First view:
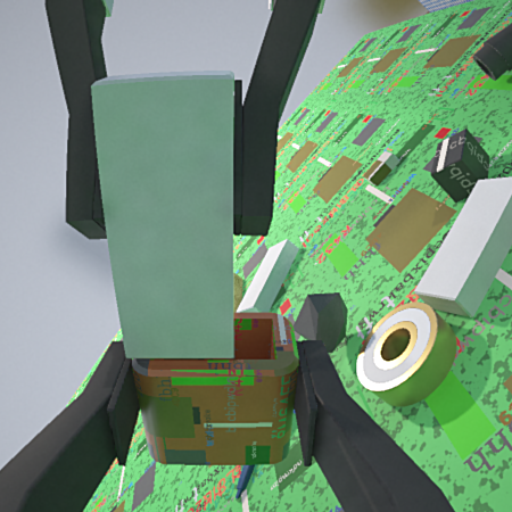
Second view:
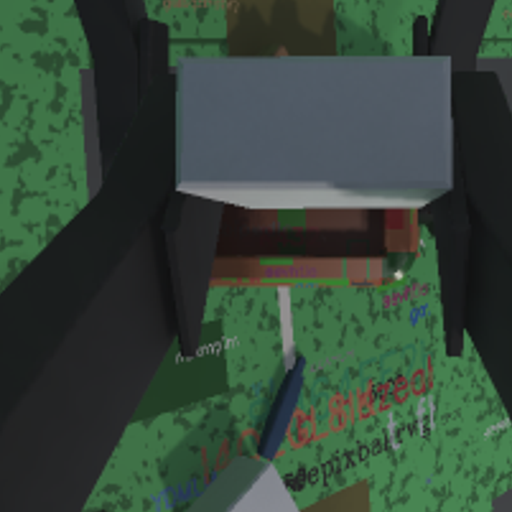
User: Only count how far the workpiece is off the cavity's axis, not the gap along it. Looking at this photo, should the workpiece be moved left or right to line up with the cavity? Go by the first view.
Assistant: It should be moved right.
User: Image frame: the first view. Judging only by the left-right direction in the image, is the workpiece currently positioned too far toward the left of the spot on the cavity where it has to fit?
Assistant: Yes
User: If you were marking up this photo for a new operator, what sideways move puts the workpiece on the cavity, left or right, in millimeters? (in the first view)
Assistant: Right, 9.6 mm
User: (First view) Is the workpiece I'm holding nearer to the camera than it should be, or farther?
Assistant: It's nearer than it should be.
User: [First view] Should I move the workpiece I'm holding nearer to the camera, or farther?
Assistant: I should move it farther.
